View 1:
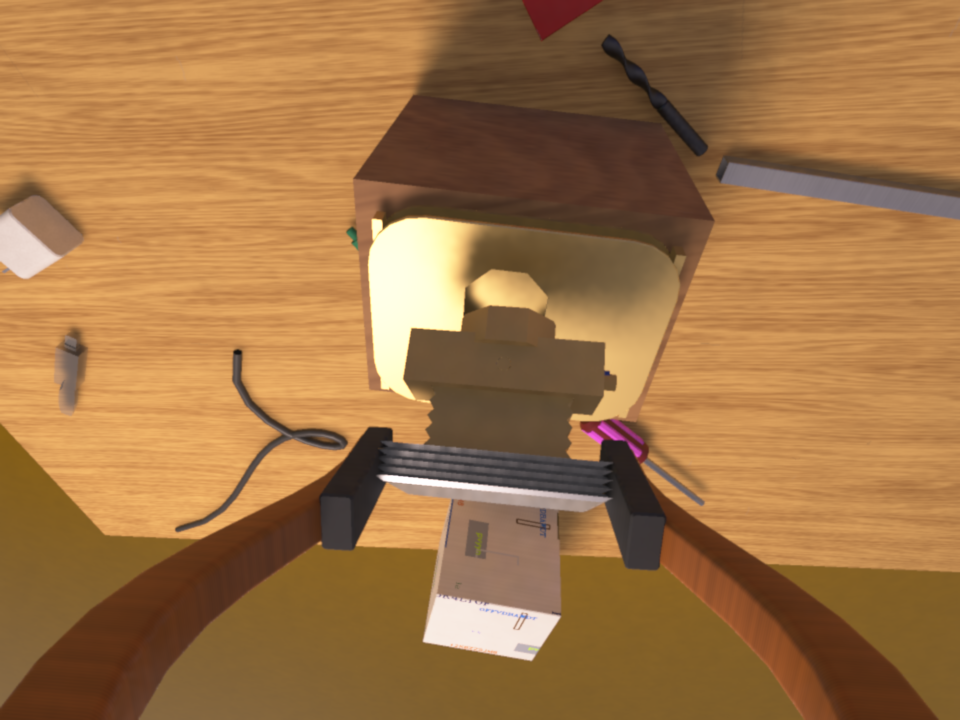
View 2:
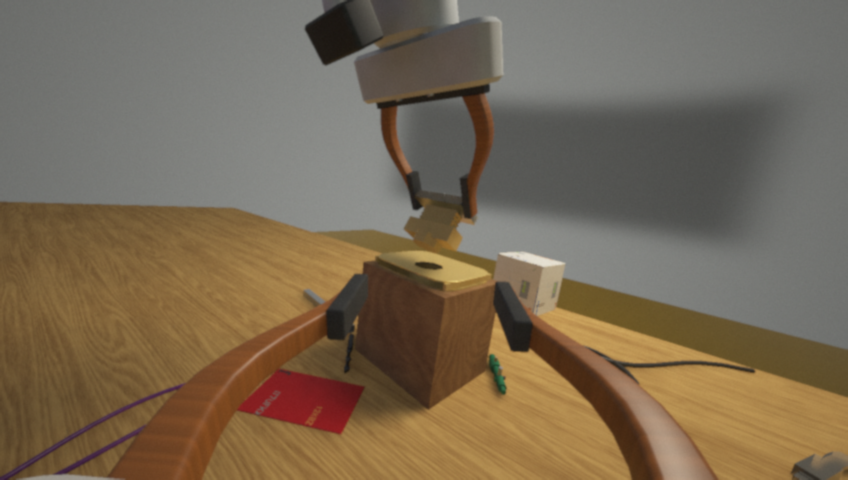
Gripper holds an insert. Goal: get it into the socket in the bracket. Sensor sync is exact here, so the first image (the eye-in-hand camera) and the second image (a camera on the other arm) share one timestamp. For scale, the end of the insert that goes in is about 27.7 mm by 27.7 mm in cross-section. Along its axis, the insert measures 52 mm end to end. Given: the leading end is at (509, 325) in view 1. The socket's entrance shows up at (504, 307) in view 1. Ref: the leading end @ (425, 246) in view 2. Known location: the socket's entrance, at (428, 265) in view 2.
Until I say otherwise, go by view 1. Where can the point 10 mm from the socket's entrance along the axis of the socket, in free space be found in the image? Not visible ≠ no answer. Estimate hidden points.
(503, 324)
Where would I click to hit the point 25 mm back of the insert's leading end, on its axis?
(501, 404)
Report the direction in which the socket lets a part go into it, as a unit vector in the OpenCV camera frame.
[0.09, -0.64, 0.76]
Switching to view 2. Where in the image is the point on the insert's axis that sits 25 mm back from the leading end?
(436, 225)
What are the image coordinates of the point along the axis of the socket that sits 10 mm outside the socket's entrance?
(430, 255)
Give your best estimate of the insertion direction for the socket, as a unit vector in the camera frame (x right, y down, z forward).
[-0.13, 0.98, 0.16]
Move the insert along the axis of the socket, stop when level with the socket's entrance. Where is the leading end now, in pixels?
(422, 265)
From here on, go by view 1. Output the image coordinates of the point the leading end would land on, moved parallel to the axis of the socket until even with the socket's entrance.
(512, 290)
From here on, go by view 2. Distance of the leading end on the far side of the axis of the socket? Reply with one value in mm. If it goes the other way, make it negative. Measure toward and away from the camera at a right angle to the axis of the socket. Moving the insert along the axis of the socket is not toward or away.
-4
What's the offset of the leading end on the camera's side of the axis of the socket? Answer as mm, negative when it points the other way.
4
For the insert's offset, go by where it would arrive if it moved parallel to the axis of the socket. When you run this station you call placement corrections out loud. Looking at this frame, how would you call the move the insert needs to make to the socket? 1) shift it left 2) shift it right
2
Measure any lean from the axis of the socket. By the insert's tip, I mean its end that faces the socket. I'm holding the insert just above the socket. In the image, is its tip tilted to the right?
No
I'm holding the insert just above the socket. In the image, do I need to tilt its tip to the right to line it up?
Yes
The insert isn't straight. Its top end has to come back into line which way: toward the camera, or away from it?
toward
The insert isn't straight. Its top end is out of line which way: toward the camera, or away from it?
away
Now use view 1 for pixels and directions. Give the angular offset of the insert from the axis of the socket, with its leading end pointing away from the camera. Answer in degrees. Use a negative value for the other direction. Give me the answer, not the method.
-31
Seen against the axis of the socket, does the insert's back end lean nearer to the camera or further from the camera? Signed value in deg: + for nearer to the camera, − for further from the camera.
-31
